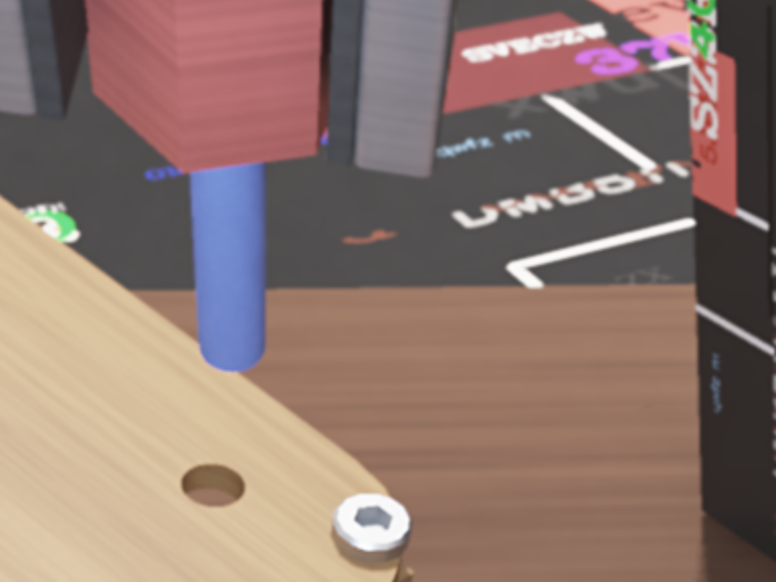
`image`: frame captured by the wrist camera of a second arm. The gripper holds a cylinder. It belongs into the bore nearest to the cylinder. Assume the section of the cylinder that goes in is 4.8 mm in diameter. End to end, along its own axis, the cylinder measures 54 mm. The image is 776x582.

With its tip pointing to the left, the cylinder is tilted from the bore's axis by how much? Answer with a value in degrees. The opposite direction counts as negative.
-5
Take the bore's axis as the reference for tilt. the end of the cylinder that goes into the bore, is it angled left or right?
right
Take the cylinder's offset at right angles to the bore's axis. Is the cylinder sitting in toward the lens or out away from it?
in
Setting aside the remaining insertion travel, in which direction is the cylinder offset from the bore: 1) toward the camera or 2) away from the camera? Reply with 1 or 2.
1
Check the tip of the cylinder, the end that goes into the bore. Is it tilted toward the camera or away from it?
Away from it
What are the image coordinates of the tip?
[232, 346]
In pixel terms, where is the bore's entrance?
[213, 485]
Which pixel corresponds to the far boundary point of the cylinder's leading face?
[235, 319]
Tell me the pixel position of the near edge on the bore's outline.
[210, 507]
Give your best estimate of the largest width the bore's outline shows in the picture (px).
65
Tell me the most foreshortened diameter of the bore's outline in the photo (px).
43
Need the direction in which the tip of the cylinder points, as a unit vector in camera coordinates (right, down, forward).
[-0.21, 0.49, 0.85]
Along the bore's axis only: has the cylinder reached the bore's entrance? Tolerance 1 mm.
No
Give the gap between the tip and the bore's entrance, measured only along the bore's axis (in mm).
16.7
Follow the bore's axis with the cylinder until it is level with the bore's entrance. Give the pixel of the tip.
[210, 507]
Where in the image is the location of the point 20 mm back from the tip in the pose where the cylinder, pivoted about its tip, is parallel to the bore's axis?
[262, 122]
